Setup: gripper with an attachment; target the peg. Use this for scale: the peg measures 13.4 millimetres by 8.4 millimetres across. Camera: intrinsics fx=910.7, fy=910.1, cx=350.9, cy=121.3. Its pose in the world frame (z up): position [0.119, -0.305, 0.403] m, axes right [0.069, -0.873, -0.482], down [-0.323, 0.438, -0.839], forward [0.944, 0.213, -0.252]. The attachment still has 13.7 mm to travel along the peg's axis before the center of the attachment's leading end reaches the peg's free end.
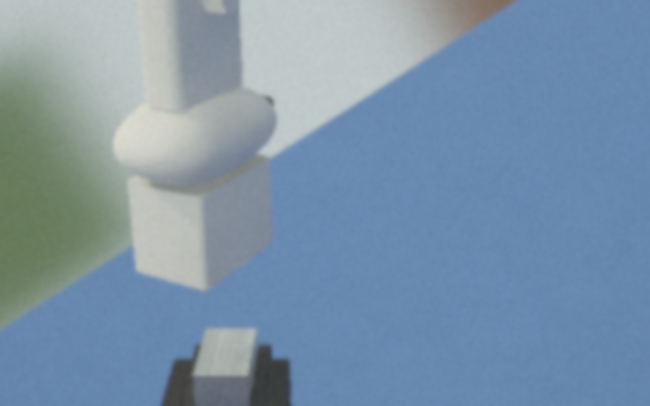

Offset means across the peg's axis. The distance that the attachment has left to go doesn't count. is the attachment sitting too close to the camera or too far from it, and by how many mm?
too far from the camera, 6.8 mm
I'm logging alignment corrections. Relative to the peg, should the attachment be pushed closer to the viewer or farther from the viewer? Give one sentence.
It should be pushed closer to the viewer.
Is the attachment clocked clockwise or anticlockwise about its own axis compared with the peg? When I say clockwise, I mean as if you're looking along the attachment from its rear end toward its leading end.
Clockwise
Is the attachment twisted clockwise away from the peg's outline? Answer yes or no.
Yes
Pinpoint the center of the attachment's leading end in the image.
(206, 256)
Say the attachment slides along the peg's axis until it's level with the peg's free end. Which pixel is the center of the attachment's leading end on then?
(211, 330)
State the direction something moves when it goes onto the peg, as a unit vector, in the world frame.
[0.00, 0.48, -0.88]
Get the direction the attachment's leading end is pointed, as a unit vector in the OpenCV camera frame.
[0.01, 0.95, 0.32]
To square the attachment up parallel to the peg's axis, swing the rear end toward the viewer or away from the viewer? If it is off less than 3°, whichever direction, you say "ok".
ok
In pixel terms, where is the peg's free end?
(226, 351)
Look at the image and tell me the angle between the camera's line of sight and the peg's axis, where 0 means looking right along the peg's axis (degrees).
57°
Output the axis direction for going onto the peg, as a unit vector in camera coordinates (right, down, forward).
[0.00, 0.95, 0.32]
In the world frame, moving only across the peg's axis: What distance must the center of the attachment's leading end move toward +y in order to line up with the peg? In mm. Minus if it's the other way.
-3.3
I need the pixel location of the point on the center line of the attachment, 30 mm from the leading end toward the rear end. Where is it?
(195, 79)
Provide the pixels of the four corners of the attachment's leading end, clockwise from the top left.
(133, 272), (206, 226), (275, 242), (207, 292)
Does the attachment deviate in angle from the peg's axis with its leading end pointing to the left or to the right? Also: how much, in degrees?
0°
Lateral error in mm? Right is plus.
-2.2 mm
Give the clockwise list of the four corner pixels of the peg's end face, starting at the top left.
(206, 329), (256, 329), (247, 375), (193, 375)
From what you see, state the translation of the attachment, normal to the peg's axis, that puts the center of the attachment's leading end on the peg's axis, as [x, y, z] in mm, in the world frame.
[-6.1, -3.3, -1.8]
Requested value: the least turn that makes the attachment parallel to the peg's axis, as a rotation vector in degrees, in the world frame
[0, 0, 0]
